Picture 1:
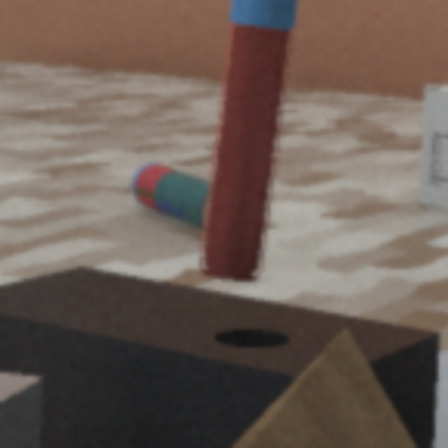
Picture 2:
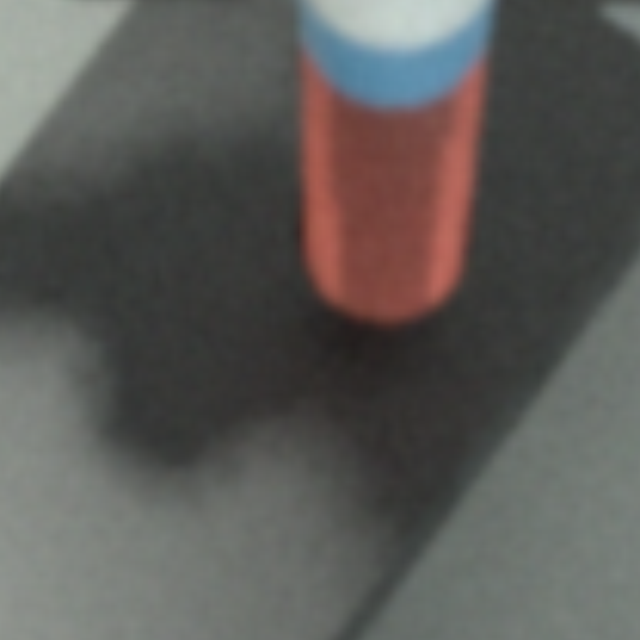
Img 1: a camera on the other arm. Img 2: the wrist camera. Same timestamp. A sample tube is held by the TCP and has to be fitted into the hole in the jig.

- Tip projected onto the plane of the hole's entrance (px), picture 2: (378, 285)
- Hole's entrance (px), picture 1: (252, 338)
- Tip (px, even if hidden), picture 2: (385, 251)
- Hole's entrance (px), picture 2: (383, 228)
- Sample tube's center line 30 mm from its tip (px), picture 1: (258, 52)
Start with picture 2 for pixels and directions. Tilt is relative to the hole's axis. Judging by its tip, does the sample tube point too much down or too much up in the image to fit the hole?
down
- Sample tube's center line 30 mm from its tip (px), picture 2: (393, 46)
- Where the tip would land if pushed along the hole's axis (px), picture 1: (227, 337)
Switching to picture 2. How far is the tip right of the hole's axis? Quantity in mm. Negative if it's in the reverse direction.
-0.3
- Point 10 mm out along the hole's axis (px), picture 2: (391, 184)
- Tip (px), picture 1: (229, 275)
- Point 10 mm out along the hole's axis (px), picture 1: (255, 264)
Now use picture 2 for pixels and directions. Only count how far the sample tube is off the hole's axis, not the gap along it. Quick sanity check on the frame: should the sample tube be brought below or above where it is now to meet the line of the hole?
Above
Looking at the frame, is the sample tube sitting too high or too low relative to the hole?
Too low
